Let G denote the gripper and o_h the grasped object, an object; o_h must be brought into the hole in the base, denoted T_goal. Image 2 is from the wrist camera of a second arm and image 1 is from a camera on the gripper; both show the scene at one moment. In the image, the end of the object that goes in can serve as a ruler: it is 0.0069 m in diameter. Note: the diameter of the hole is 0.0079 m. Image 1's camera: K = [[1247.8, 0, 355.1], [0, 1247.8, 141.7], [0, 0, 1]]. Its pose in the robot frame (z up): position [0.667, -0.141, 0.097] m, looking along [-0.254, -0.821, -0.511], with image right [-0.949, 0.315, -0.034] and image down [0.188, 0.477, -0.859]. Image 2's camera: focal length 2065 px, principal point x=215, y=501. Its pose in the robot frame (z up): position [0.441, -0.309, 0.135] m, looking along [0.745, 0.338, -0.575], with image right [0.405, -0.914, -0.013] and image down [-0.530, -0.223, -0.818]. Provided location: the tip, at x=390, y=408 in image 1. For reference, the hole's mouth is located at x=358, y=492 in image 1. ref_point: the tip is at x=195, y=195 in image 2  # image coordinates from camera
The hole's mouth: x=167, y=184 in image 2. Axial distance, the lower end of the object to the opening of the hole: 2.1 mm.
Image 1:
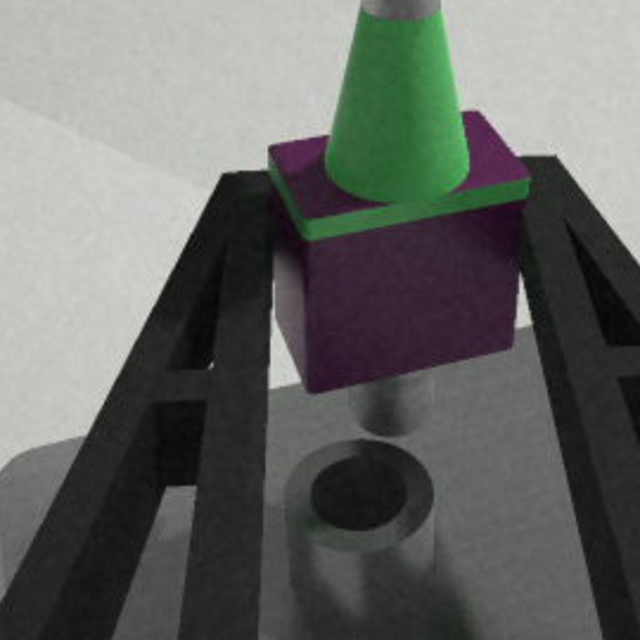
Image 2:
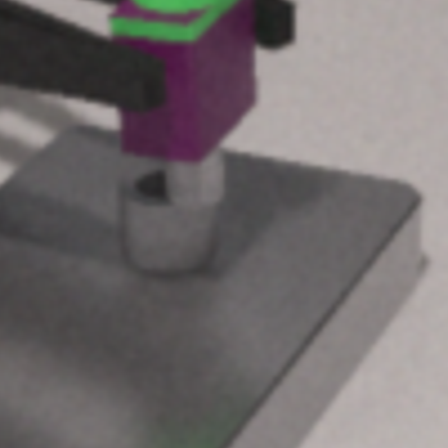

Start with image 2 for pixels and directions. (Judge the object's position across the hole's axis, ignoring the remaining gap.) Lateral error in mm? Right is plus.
3 mm
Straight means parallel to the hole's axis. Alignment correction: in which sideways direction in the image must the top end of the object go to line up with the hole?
Right
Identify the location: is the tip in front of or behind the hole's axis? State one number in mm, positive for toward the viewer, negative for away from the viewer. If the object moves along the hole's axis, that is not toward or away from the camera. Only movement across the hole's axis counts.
7
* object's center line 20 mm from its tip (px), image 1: x=395, y=217
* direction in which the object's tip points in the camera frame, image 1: [0.00, 0.84, 0.54]
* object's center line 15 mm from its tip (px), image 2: x=187, y=76
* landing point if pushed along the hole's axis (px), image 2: x=196, y=210
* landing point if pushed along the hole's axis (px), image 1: x=391, y=427
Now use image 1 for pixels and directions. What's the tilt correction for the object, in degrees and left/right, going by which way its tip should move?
2° right
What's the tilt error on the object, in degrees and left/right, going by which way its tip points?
2° left
